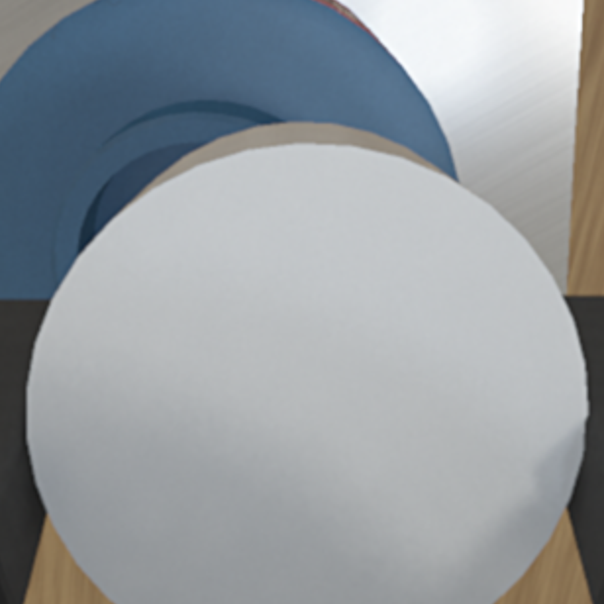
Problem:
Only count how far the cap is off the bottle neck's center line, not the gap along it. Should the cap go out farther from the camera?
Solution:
Yes

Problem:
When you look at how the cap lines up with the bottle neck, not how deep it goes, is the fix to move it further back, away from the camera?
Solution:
Yes

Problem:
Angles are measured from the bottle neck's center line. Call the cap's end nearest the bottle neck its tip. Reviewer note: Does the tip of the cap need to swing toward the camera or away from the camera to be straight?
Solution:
The tip needs to swing 6.3° toward the camera.

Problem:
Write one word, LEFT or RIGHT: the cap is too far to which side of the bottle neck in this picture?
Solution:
RIGHT
